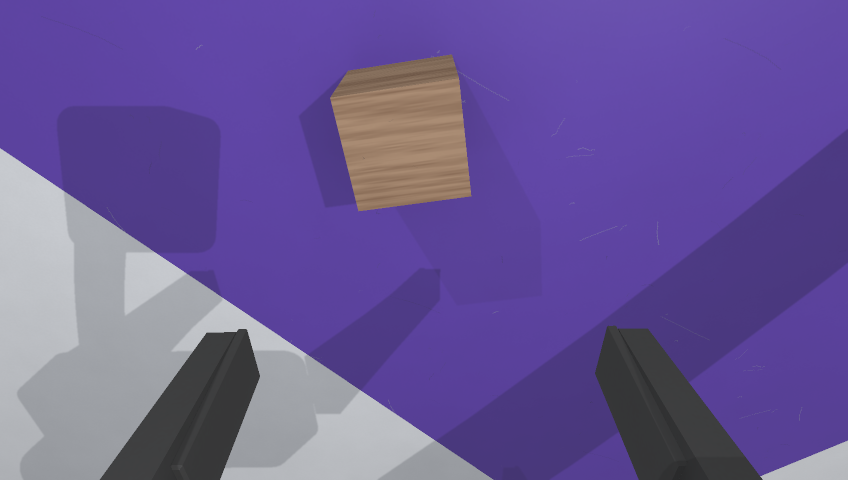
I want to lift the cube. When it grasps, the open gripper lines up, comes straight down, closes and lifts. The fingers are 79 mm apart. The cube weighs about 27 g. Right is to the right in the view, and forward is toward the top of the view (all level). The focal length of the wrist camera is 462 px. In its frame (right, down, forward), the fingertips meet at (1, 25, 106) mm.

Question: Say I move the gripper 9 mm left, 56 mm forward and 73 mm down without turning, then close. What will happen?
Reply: It slips out as the fingers close.
